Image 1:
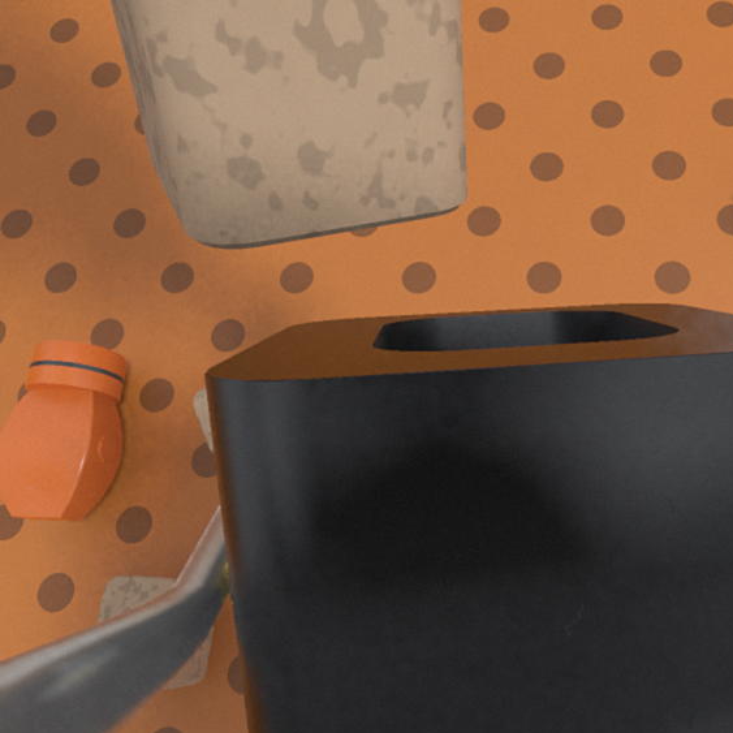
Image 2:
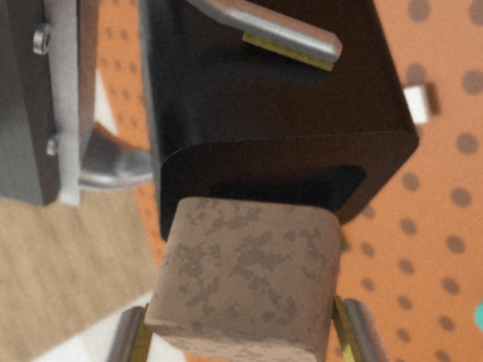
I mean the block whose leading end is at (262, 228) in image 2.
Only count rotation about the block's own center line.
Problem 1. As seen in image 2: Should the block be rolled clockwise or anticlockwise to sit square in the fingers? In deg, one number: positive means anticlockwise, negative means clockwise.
-11
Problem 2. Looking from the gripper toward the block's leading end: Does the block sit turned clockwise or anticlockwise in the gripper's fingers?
anticlockwise
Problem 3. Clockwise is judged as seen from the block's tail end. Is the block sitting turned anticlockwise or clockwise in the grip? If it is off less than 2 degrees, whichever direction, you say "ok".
anticlockwise
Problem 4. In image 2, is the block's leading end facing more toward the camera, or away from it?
away
